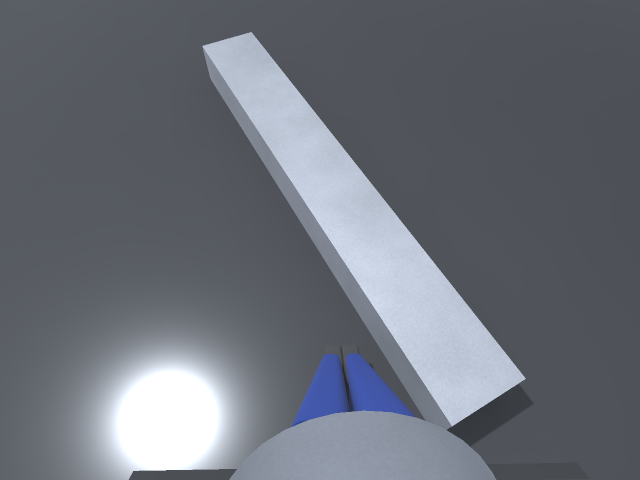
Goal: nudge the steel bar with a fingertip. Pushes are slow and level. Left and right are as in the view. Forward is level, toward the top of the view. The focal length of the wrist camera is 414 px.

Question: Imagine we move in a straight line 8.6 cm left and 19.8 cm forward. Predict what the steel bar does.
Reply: It slides along with almost no turn.

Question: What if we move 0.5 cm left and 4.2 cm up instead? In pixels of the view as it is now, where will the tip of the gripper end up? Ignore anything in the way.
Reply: [330, 327]
